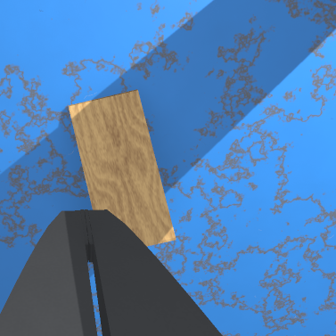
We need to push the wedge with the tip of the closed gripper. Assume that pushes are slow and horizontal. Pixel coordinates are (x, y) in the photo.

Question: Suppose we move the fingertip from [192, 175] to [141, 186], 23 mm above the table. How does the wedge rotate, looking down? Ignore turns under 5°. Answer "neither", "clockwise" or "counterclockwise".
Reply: neither
